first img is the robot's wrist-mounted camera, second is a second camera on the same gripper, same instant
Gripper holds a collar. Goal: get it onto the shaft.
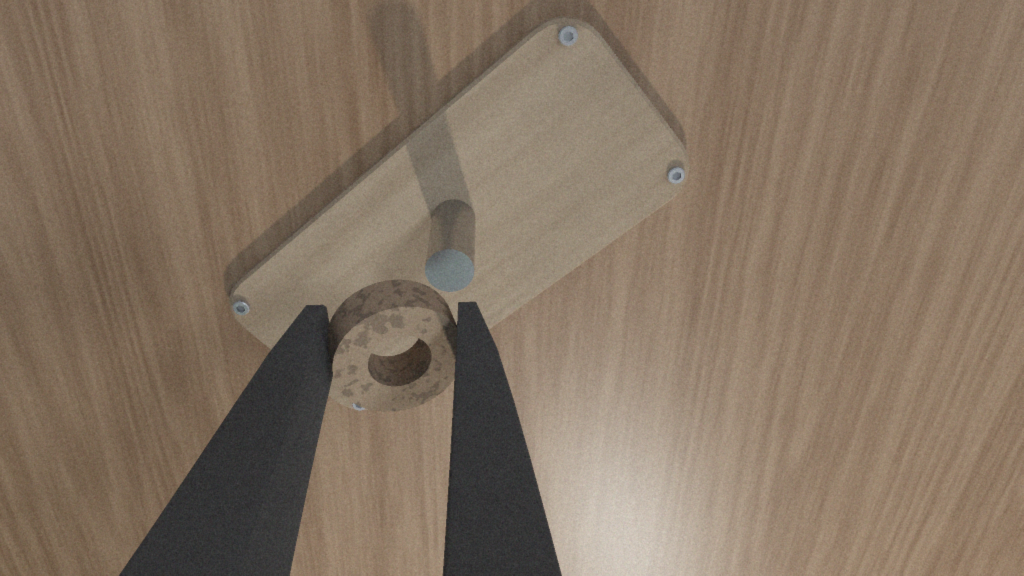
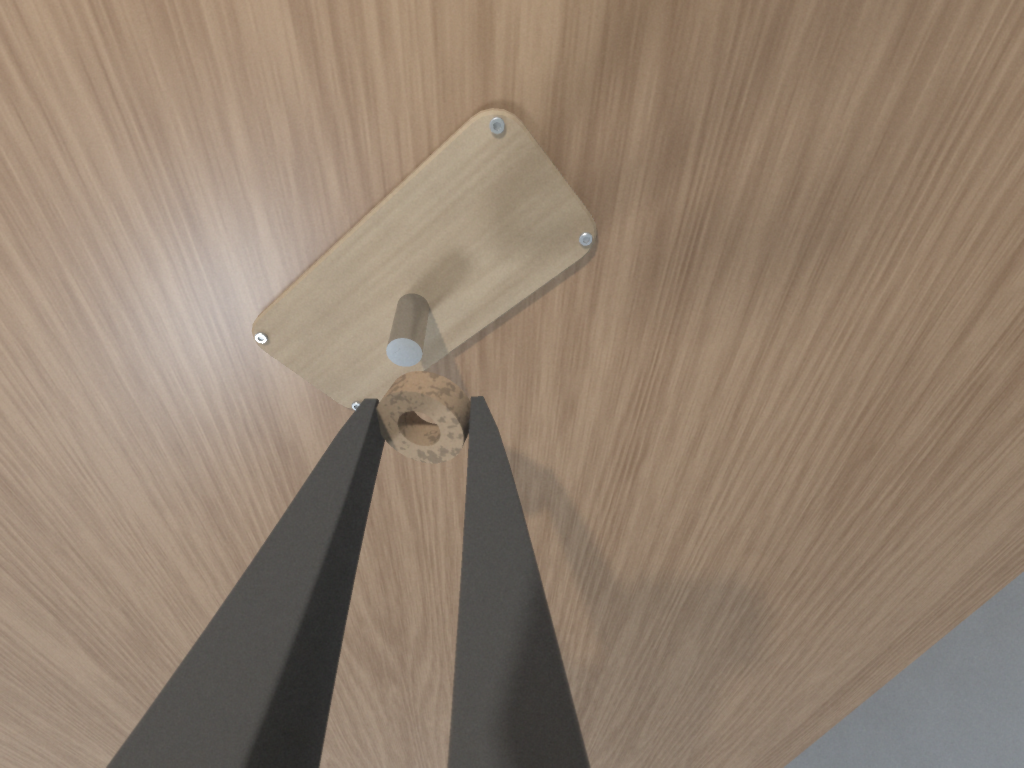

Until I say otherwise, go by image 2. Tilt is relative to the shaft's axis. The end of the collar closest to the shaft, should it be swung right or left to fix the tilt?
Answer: It should be swung left.

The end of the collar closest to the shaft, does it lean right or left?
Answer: It leans right.

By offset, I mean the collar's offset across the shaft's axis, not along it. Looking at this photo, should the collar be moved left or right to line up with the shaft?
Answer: It should be moved left.

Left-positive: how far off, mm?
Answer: -10.1 mm
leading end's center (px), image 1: (391, 331)
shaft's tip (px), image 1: (449, 270)
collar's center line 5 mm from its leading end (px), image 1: (395, 347)
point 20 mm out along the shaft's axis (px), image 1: (445, 321)
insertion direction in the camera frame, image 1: [-0.03, -0.51, 0.86]
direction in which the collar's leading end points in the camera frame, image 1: [-0.31, -0.54, 0.78]
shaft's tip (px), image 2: (404, 352)
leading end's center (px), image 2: (431, 407)
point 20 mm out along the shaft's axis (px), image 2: (395, 396)
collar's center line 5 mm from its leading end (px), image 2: (424, 418)
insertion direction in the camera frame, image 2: [-0.03, -0.65, 0.76]
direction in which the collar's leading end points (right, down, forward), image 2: [0.24, -0.58, 0.78]
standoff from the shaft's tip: 24.1 mm
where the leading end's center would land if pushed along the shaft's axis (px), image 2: (438, 353)
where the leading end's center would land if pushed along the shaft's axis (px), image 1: (402, 269)

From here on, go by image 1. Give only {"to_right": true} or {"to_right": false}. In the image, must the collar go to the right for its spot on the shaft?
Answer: {"to_right": true}
